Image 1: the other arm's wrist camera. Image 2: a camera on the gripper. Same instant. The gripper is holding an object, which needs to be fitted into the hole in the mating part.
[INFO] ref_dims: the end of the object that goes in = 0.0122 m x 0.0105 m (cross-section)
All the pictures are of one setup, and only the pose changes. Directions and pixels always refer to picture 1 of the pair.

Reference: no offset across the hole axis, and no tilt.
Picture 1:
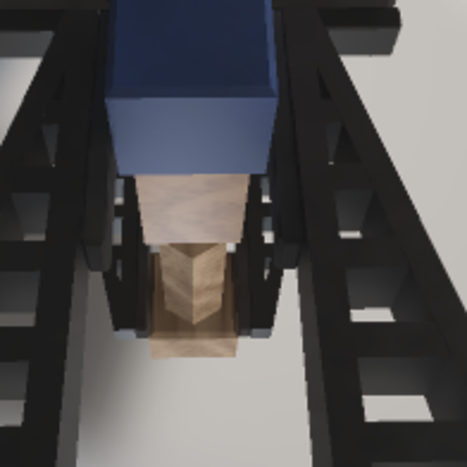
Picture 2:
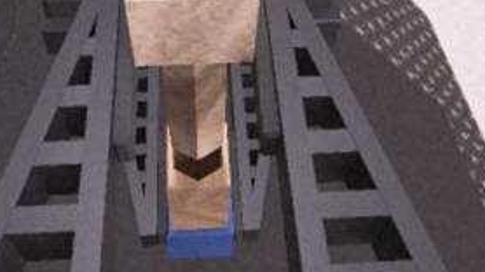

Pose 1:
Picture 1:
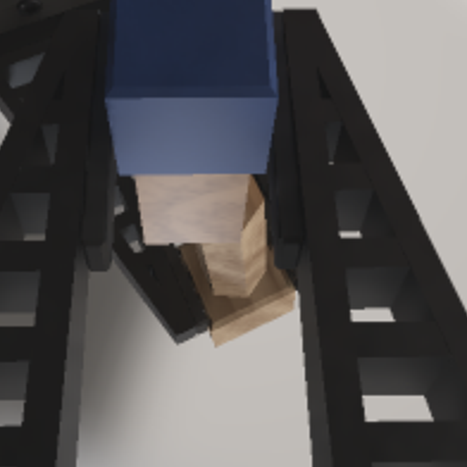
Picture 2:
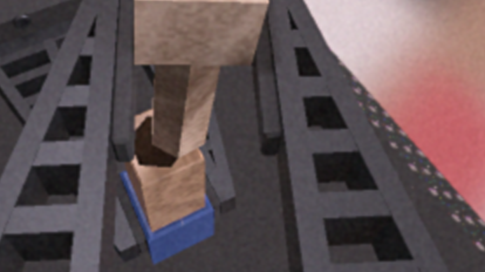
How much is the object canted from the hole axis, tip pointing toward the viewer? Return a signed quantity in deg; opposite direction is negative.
3

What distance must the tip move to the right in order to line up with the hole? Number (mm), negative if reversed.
-4.4

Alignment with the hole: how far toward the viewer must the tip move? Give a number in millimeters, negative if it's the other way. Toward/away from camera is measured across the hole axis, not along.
0.0

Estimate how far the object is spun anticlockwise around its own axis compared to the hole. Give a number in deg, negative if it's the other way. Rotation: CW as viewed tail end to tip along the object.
-23
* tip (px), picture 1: [222, 197]
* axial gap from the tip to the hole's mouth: 0.7 mm

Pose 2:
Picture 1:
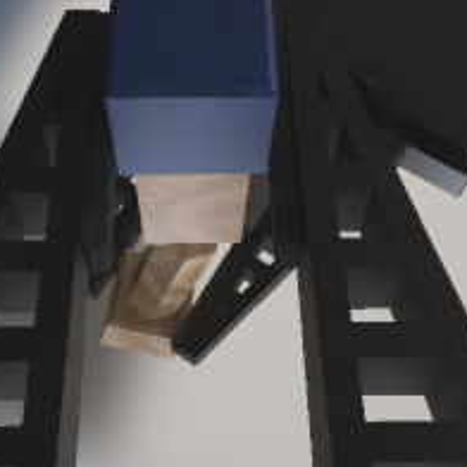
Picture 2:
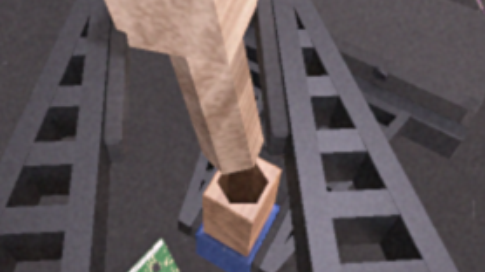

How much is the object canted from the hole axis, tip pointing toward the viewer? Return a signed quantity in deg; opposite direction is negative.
-1

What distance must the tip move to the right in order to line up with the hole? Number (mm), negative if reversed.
0.4

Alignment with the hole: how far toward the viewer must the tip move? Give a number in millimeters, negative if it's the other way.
5.7

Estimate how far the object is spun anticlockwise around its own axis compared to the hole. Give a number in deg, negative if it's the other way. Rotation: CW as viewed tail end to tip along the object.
10
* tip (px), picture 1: [190, 228]
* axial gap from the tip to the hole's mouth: 28.8 mm

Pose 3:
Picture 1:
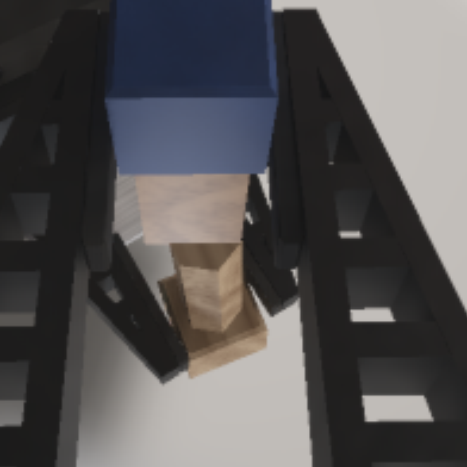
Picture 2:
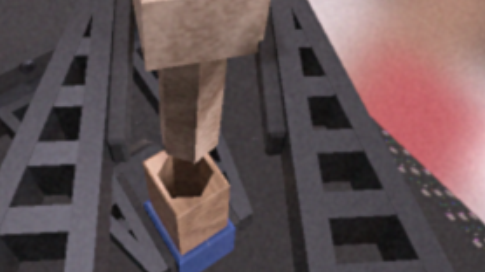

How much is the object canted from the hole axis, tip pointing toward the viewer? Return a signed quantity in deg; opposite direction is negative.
0

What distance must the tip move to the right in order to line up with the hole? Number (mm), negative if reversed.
-1.8

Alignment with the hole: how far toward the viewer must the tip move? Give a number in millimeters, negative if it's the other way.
-0.8

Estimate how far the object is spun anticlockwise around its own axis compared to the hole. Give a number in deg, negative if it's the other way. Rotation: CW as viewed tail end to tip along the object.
-20
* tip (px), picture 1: [203, 236]
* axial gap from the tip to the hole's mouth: 14.9 mm

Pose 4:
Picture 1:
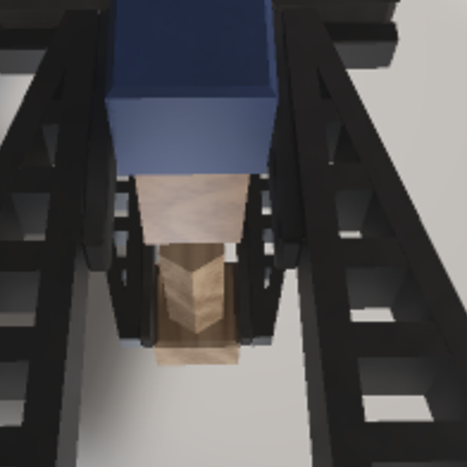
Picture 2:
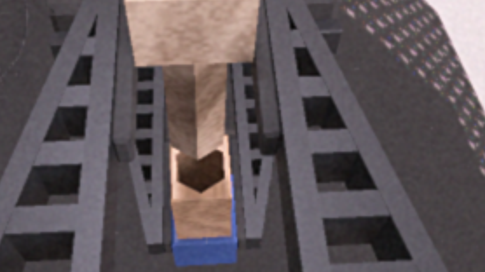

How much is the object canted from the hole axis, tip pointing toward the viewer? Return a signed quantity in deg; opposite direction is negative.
0

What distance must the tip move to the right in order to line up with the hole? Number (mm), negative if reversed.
0.2

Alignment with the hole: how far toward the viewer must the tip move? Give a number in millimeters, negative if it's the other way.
0.0

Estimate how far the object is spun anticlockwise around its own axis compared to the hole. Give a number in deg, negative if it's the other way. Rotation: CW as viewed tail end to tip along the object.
0
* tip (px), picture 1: [191, 236]
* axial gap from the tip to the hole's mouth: 17.1 mm

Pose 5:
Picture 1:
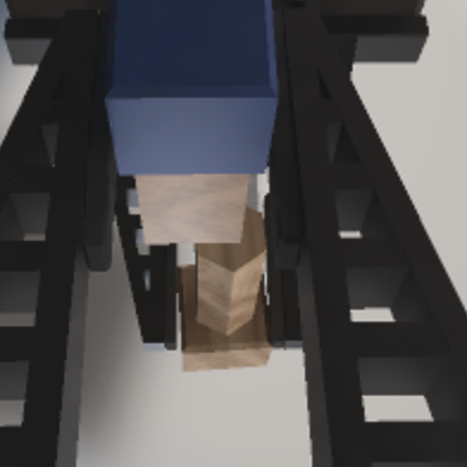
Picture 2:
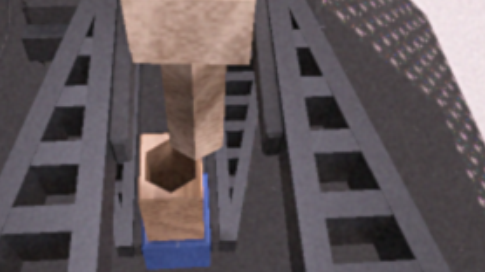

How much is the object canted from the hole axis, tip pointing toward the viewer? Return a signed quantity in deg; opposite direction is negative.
0

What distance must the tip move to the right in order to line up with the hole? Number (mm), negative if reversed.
-5.9

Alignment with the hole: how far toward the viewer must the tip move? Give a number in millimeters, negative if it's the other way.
-1.8

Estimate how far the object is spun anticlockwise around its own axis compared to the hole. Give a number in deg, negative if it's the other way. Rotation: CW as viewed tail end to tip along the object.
-4
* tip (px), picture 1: [230, 233]
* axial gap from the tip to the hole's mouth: 10.2 mm
